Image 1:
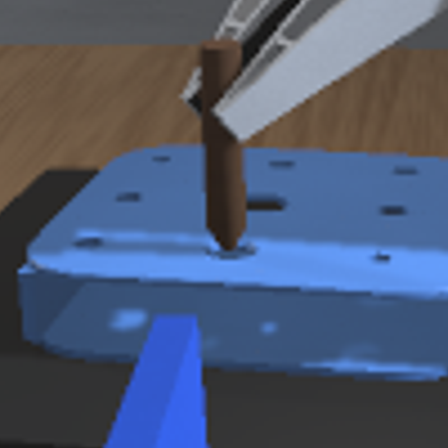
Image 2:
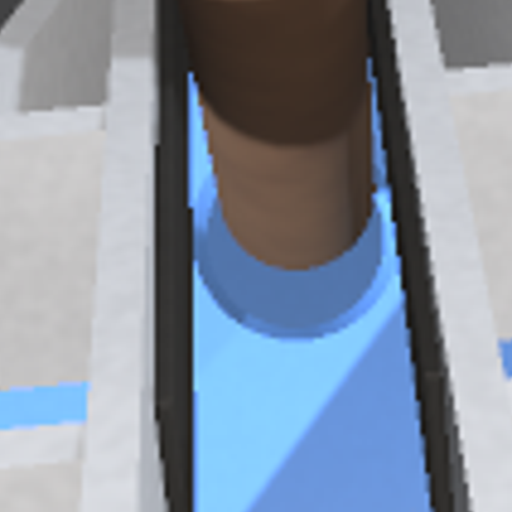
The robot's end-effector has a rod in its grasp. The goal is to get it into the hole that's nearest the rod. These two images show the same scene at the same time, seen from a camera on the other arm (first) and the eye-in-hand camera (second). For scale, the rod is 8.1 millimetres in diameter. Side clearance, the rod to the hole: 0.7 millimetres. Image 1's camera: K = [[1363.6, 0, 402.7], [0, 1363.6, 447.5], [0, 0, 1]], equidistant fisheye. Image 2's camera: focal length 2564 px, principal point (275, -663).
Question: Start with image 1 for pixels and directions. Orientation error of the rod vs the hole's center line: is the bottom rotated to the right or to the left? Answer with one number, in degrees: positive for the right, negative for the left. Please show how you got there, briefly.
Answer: Bottom at (227, 248)
30 mm back along its center line: (221, 107)
If it were straight, that would be at (226, 105)
The difference has a component of 4.3 px to the left
At about 5.13 px/mm, that's 4.3 / 5.13 = 0.8 mm
Its top leans asin(0.8 / 30) = 2° that way, so its bottom points to the right
Answer: 2
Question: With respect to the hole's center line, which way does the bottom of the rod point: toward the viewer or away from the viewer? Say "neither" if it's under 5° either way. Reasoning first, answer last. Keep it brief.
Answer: If it were straight, the rod would be seen about 70° from end-on
It's seen about 67° from end-on
Its top leans 70 - 67 = 3° toward the viewer, so its bottom points away from the viewer
Answer: neither
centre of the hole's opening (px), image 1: (230, 249)
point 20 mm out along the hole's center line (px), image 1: (229, 155)
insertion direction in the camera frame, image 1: [-0.03, 0.88, 0.48]
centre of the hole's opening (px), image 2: (295, 230)
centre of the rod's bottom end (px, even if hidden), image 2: (300, 219)
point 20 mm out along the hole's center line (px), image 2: (293, 120)
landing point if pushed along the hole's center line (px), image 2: (300, 220)
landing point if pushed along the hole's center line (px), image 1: (227, 249)
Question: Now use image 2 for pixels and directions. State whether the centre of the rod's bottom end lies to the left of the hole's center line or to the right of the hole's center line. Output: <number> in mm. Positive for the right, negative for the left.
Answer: 0.3
